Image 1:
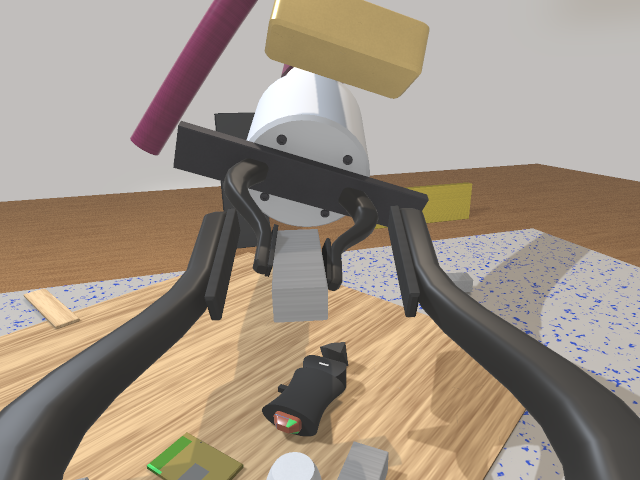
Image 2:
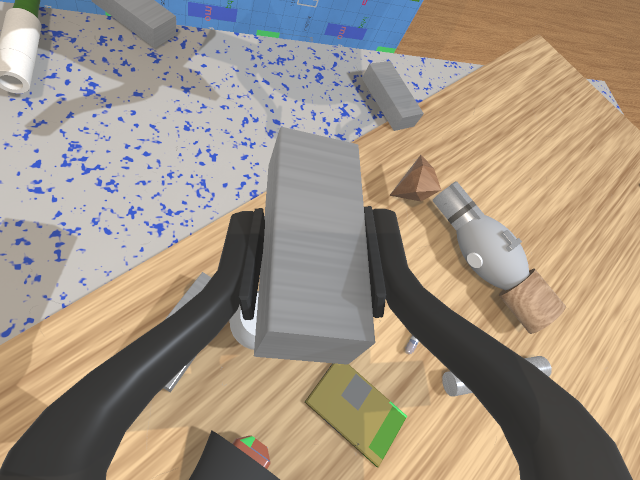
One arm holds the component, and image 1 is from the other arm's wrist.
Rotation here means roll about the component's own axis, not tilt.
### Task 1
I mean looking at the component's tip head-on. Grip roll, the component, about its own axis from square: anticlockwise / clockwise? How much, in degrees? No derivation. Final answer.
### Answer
anticlockwise, 18°
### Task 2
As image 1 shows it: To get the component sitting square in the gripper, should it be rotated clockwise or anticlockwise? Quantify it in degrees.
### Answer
clockwise, 18°
